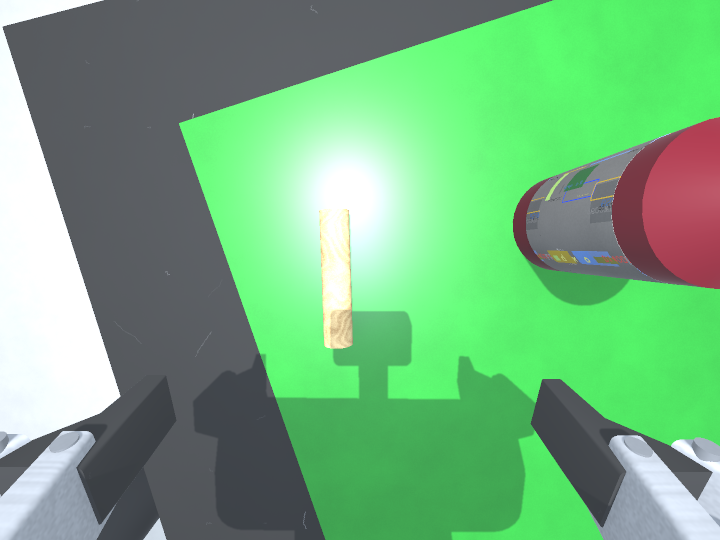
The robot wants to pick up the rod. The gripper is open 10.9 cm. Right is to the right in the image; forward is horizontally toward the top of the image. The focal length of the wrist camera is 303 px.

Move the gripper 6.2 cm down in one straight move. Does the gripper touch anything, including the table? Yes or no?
No

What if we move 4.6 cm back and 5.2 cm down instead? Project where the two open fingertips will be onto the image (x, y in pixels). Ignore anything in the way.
(241, 437) and (468, 439)

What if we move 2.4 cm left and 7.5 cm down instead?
(212, 330) and (411, 332)

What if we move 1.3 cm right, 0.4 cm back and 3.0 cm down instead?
(251, 371) and (525, 374)

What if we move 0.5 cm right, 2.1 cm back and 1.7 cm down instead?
(216, 432) and (519, 434)

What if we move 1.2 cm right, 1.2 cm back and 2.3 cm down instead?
(242, 398) and (530, 401)

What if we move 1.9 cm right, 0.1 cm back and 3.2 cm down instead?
(267, 362) and (535, 365)
